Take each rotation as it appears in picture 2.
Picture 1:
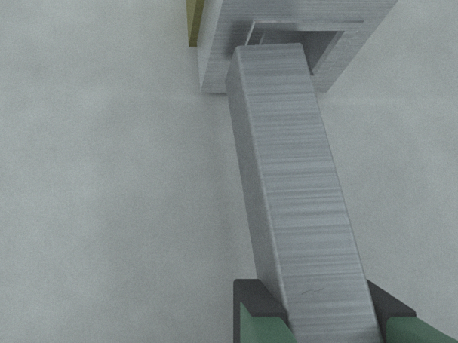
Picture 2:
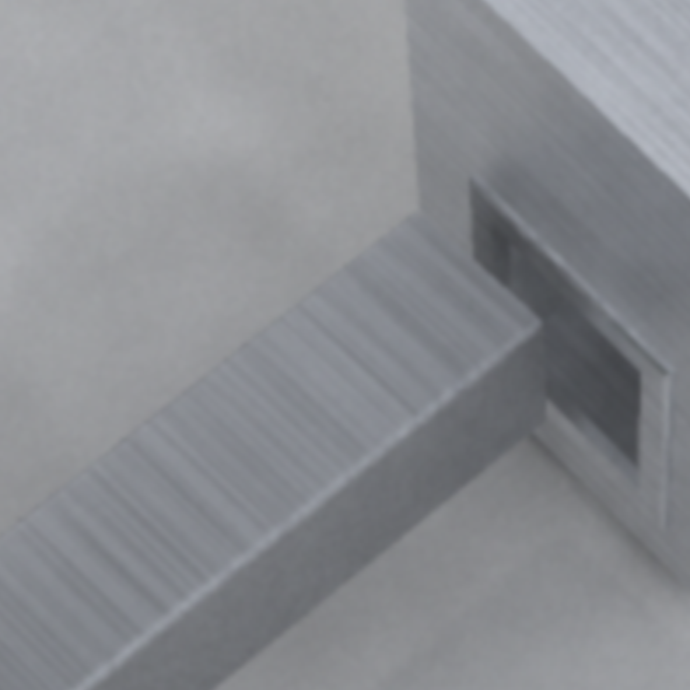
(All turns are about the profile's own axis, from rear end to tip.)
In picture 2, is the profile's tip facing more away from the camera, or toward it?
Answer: away
